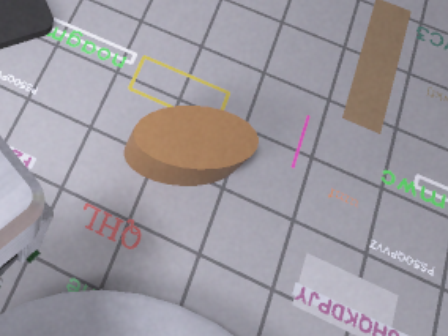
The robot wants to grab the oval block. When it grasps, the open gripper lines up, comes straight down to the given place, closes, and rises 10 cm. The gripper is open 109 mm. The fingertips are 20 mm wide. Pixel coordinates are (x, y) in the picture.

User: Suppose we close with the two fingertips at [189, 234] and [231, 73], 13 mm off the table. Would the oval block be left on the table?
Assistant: No
